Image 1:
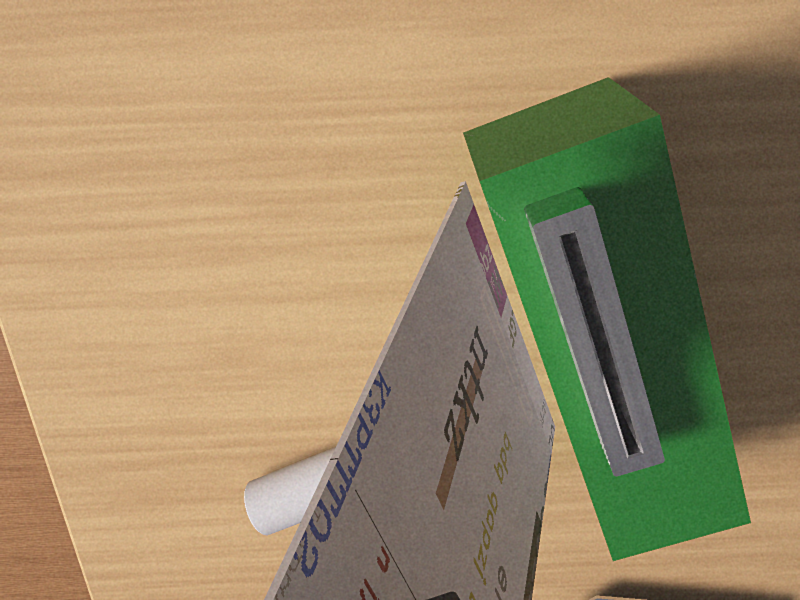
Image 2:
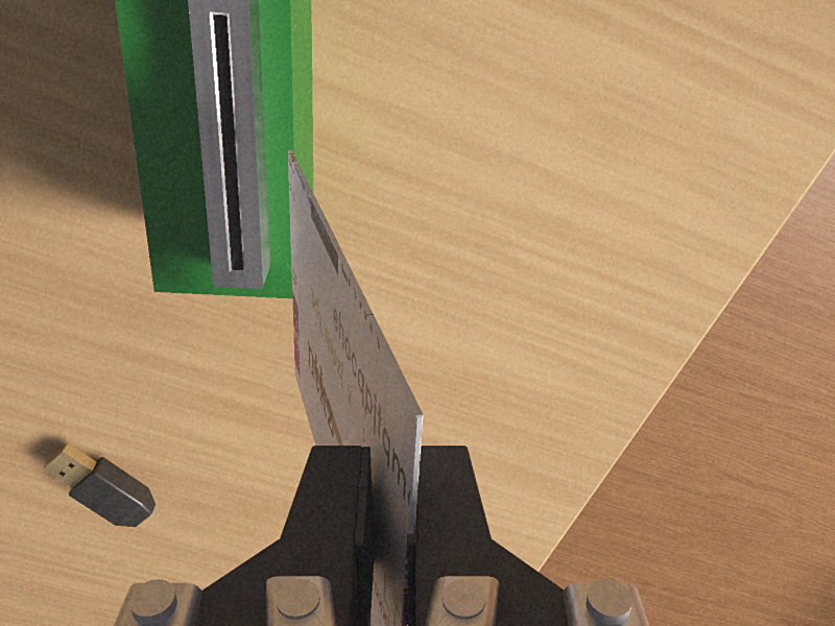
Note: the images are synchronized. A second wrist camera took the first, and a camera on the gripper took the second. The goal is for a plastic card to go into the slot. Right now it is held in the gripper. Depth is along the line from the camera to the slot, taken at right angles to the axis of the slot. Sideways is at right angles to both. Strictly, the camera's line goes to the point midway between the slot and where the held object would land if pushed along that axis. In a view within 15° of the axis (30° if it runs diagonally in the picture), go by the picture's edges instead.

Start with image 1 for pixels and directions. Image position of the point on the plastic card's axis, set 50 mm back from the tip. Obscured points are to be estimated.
(457, 532)
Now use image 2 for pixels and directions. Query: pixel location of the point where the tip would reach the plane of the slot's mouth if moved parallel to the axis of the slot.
(300, 250)
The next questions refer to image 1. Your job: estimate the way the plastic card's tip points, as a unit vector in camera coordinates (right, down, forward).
[0.26, -0.54, 0.80]
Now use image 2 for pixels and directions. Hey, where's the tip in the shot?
(293, 271)
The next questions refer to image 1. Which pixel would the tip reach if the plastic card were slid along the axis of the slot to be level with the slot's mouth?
(504, 288)
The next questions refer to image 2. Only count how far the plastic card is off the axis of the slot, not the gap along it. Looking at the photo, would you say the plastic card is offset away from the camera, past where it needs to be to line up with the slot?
Yes
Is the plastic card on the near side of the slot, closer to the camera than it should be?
No
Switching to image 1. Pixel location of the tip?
(512, 314)
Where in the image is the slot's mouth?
(604, 354)
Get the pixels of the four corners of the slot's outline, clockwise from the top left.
(561, 237), (575, 232), (641, 453), (629, 456)
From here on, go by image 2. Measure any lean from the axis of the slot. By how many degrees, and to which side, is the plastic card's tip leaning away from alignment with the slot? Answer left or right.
15.5 degrees, left
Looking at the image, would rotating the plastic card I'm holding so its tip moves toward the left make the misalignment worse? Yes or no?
Yes
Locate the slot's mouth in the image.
(229, 154)
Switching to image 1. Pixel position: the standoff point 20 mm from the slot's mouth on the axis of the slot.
(633, 412)
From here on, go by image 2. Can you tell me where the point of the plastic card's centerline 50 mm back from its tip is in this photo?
(344, 412)
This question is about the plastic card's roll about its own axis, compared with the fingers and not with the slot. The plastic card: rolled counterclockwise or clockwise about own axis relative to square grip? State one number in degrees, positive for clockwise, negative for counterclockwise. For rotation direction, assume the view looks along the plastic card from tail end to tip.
+3.3
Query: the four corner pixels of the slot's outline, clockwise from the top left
(212, 14), (226, 15), (243, 271), (231, 270)
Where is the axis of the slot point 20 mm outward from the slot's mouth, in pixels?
(207, 189)
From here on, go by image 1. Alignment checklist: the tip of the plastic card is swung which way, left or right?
right
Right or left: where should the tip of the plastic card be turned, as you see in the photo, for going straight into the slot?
left
